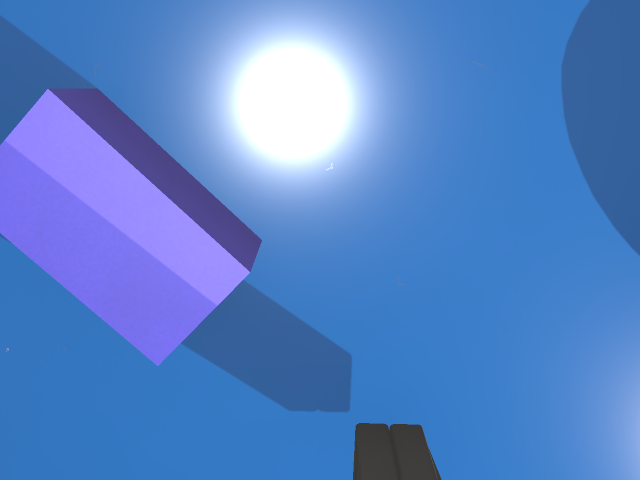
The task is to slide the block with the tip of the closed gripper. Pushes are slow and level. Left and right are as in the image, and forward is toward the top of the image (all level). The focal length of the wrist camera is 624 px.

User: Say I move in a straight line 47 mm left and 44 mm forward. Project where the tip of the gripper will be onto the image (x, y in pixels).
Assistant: [184, 277]

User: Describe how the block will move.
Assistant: It slides along with almost no turn.

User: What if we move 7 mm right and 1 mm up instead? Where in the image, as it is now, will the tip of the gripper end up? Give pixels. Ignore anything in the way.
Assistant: [416, 456]
